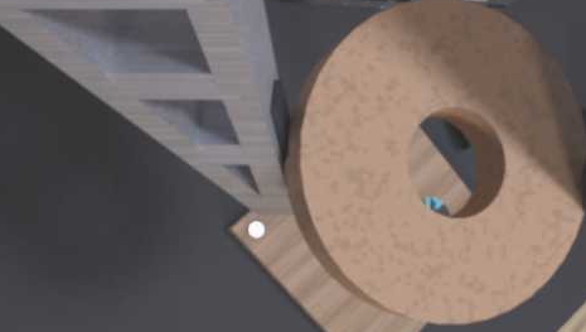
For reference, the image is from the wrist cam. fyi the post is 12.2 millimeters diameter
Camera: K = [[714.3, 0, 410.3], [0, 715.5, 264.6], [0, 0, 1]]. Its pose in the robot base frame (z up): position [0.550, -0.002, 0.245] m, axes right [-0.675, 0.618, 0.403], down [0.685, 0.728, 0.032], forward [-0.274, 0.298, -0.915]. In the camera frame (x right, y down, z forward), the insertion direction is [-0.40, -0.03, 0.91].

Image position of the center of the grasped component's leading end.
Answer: (431, 168)

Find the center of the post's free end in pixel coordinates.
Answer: (430, 220)

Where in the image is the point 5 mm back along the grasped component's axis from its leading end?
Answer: (449, 164)

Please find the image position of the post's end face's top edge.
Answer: (428, 197)

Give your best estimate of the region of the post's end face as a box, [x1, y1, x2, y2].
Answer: [409, 197, 451, 243]

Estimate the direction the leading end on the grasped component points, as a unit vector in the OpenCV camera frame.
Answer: [-0.40, -0.03, 0.91]

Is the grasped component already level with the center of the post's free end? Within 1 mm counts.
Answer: no

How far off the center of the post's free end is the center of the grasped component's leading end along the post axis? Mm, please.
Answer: 90 mm

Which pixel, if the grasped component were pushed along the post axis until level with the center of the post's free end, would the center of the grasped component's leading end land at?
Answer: (271, 202)

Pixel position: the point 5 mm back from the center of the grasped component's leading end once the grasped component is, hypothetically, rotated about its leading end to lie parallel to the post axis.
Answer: (449, 164)

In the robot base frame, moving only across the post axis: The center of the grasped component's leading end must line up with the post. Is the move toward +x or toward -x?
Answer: -x

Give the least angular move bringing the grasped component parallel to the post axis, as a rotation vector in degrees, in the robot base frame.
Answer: [0, 0, 0]

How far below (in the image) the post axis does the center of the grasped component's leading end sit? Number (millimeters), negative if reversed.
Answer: -9

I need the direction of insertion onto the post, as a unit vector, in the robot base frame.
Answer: [0.00, 0.00, -1.00]

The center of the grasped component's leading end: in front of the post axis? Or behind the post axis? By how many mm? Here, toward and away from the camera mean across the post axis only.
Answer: in front, 42 mm

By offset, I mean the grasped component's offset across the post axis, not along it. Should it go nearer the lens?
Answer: No

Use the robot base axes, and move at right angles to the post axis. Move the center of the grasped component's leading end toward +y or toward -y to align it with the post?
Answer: +y
